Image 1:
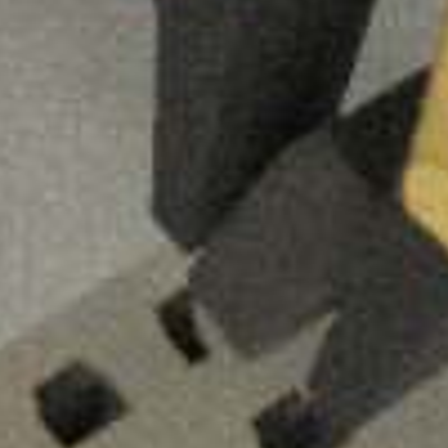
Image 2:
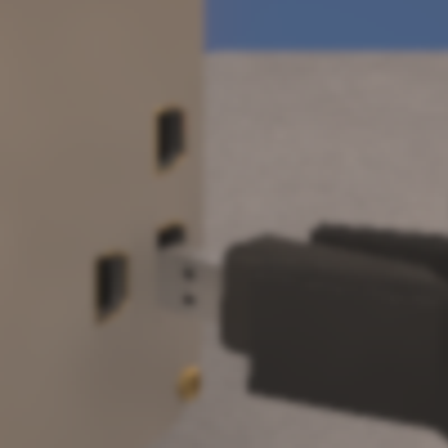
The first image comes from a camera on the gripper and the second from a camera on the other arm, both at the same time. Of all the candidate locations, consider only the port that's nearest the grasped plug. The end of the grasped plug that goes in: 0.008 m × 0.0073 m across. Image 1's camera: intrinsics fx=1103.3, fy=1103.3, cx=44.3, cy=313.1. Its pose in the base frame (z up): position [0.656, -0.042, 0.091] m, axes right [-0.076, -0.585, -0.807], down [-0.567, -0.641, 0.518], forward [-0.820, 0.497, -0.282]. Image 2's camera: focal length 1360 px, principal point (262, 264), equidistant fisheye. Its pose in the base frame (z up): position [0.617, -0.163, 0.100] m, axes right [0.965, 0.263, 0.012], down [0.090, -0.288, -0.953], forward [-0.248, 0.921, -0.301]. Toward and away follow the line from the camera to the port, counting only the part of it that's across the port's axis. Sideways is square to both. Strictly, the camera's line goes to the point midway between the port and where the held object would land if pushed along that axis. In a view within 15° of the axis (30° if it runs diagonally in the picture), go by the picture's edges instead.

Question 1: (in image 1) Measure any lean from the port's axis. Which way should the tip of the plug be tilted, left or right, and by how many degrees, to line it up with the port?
Right, 9 degrees

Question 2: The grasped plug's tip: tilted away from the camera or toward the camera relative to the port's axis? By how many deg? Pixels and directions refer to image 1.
away, 5°

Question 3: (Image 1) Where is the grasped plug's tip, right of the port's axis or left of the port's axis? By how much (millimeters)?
right, 3.2 mm

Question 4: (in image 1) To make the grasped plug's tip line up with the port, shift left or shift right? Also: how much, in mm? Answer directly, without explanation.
left, 3.2 mm

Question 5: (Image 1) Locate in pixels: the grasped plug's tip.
(231, 321)

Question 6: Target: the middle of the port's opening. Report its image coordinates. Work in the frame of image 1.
(199, 319)

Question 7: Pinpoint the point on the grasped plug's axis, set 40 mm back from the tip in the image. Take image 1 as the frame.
(404, 154)

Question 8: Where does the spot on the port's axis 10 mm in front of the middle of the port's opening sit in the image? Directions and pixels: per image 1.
(215, 275)

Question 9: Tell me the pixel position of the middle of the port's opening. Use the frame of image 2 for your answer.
(171, 253)

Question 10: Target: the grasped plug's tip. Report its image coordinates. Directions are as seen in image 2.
(173, 273)

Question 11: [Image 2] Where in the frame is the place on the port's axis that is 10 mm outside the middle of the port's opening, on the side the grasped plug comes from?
(236, 263)

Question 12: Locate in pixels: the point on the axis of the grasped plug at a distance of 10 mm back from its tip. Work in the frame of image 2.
(232, 287)

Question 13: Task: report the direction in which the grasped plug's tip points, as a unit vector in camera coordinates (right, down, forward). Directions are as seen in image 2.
[-0.81, -0.19, 0.56]

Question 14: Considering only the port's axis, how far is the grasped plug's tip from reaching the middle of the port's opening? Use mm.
1.9 mm

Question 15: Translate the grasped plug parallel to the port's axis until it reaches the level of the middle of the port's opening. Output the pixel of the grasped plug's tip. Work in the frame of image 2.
(161, 271)

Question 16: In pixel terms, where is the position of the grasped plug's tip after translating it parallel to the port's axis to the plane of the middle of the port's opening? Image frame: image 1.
(228, 329)

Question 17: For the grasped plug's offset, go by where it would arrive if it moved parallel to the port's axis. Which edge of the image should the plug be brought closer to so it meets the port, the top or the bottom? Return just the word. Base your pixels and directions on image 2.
top

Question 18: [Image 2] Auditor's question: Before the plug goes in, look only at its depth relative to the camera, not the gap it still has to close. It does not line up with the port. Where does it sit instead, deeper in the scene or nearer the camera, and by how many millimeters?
Nearer the camera, 1.9 mm
